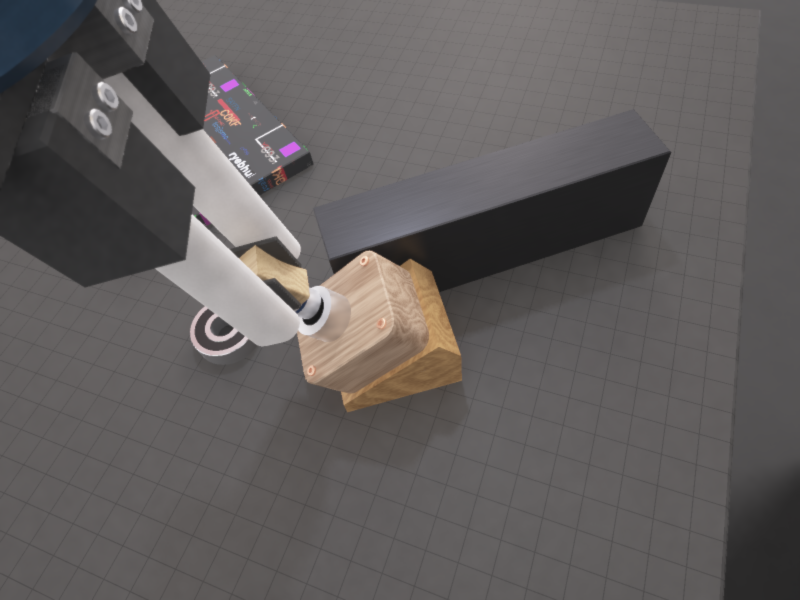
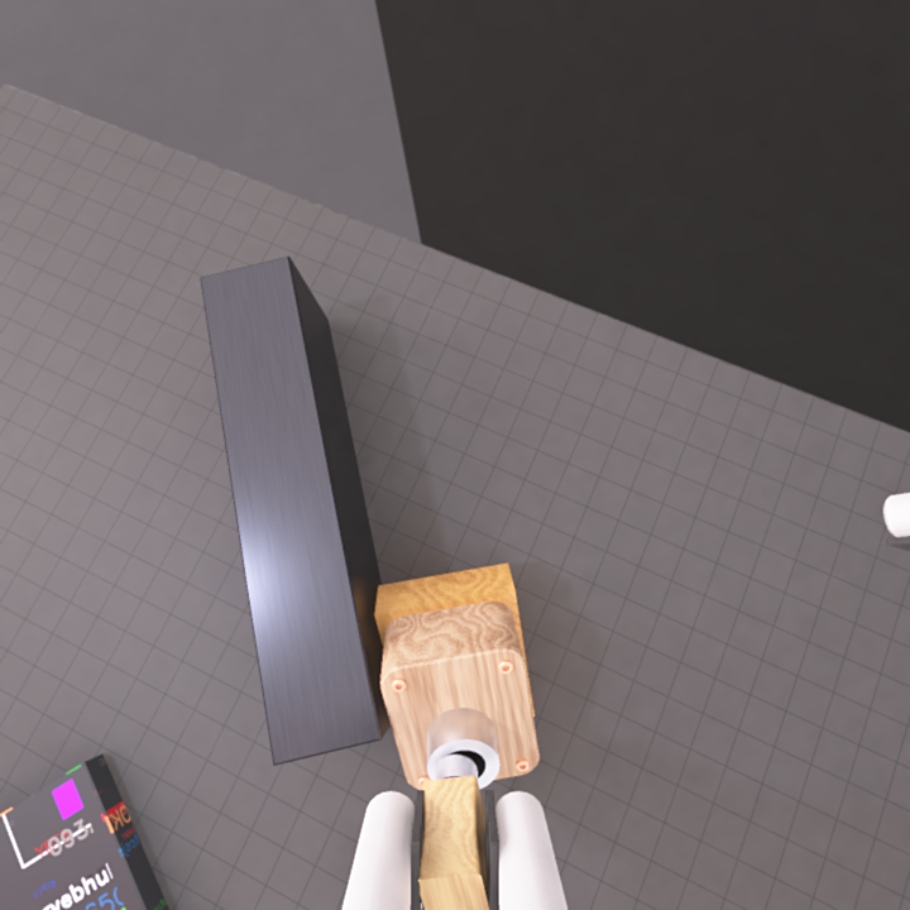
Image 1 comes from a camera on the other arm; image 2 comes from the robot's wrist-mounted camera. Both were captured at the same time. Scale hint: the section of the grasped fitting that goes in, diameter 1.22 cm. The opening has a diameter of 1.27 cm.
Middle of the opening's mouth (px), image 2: (463, 766)
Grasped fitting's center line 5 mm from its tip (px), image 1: (301, 300)
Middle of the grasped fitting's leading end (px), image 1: (311, 305)
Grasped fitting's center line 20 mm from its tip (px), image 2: (455, 842)
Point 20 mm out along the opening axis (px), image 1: (272, 294)
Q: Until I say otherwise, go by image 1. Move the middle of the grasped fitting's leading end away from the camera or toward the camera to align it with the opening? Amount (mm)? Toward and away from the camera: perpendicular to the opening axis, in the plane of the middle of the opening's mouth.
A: Toward, 2 mm
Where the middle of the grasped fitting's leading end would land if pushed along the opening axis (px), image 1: (312, 305)
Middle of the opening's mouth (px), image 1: (312, 310)
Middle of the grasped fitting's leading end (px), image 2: (455, 769)
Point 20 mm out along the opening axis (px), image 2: (468, 837)
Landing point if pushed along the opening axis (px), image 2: (455, 767)
